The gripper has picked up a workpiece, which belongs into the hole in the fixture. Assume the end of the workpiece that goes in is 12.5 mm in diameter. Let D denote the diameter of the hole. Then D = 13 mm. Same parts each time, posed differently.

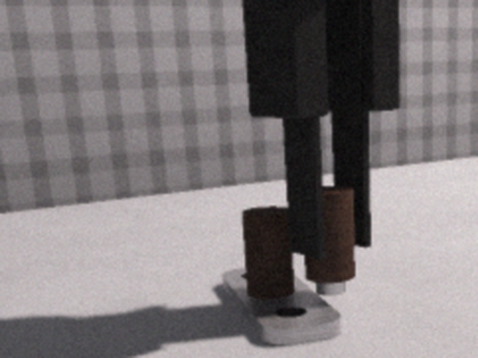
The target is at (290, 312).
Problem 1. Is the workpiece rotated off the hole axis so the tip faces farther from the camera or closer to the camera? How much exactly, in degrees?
0°
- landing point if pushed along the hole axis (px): (331, 298)

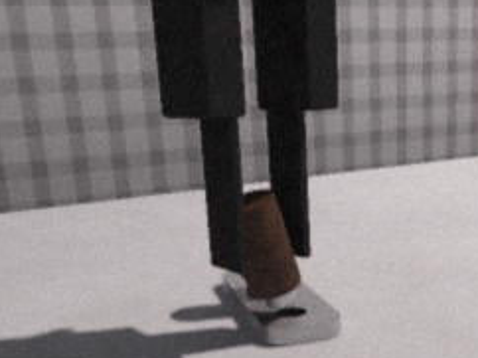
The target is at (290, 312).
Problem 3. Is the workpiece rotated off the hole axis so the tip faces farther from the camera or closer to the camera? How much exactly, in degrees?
farther, 10°
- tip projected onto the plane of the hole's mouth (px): (281, 315)

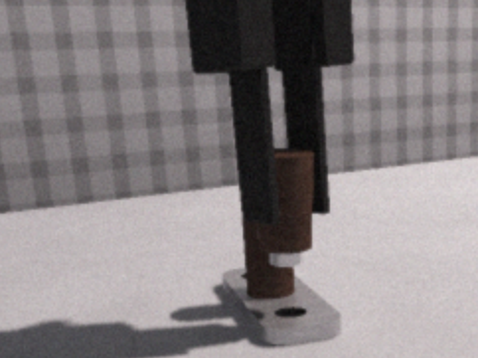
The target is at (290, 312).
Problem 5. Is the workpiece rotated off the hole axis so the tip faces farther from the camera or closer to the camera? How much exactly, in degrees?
farther, 4°
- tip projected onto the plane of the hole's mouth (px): (288, 311)

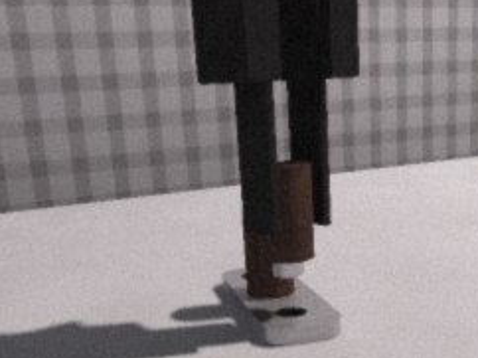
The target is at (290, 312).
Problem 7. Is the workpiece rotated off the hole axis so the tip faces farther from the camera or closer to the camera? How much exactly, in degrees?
0°
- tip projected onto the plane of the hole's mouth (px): (290, 312)

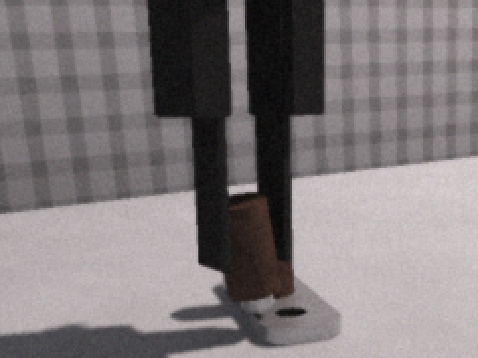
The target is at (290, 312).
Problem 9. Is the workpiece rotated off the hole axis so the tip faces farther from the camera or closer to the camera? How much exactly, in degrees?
farther, 7°
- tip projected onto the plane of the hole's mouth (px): (258, 316)

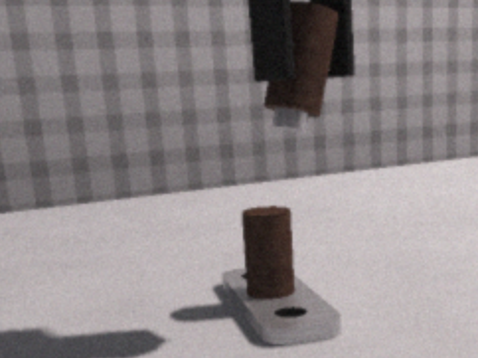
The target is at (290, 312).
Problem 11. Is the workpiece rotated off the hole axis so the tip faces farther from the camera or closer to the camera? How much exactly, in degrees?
closer, 10°
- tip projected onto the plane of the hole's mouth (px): (298, 314)

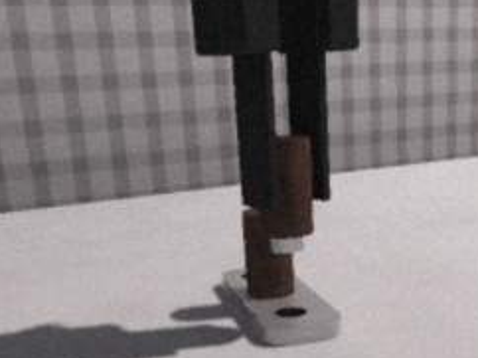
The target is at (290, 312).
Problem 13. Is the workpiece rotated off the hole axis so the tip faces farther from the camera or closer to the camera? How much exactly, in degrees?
0°
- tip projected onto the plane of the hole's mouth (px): (291, 312)

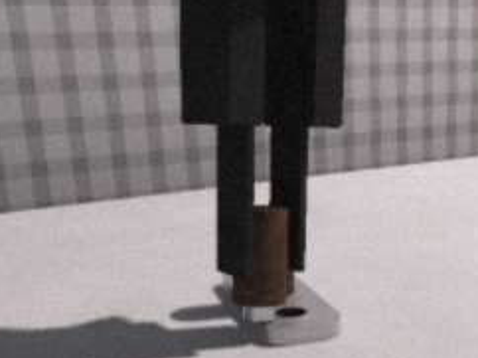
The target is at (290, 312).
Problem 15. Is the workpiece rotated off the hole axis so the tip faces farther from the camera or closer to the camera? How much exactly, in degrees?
closer, 3°
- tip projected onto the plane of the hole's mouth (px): (259, 319)
